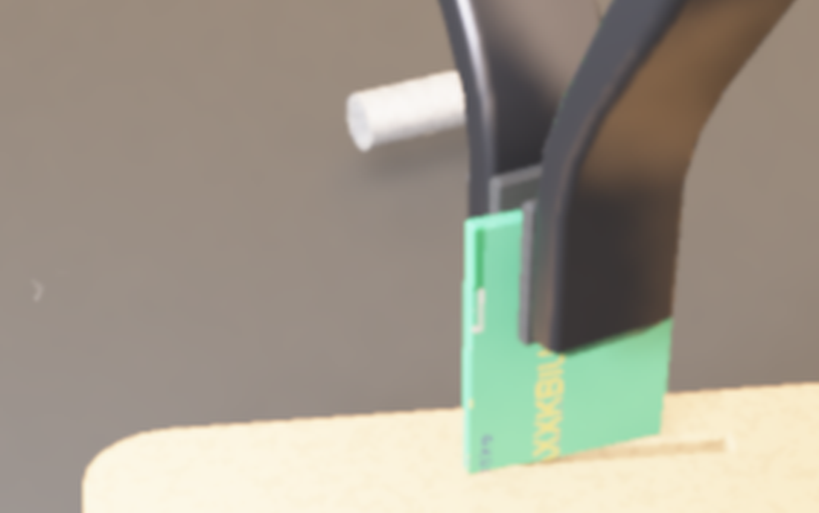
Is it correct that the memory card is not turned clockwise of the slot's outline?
Yes

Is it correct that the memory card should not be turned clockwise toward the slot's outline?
No

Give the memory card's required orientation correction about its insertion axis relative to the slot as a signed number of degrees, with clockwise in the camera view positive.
13°

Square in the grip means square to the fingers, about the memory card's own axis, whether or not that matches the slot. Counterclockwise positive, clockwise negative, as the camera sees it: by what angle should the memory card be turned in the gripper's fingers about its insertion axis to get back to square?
9°

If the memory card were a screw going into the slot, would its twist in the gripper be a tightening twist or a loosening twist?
It would be a tightening twist of 9 degrees.

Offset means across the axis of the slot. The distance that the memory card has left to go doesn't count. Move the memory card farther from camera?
Yes

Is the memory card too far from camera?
No

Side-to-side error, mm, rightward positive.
-6.9 mm

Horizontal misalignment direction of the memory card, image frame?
left

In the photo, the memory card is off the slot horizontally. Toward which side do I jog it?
The right side
